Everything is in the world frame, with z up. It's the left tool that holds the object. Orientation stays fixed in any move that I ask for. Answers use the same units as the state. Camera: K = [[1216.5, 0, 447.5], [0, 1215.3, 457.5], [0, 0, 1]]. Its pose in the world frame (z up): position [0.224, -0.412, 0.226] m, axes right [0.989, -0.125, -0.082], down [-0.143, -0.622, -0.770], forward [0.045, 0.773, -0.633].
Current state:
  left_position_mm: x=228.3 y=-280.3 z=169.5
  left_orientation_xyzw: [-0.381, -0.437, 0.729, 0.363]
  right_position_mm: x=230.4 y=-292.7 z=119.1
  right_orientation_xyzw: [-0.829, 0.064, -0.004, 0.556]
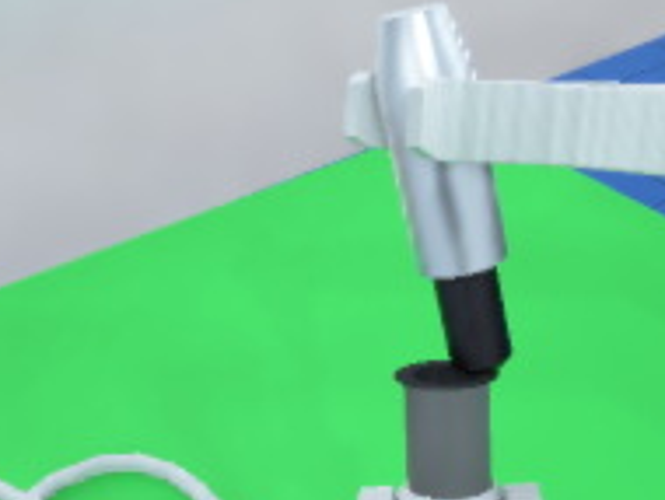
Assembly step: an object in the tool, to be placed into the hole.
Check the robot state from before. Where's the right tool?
x=230.4 y=-292.7 z=119.1
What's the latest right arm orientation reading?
[-0.829, 0.064, -0.004, 0.556]
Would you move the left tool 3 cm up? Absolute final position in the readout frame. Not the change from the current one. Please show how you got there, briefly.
Now at x=228.3 y=-280.3 z=169.5
Move by x=0.0 y=0.0 z=30.0
x: 228.3 + 0.0 = 228.3
y: -280.3 + 0.0 = -280.3
z: 169.5 + 30.0 = 199.5
So: x=228.3 y=-280.3 z=199.5
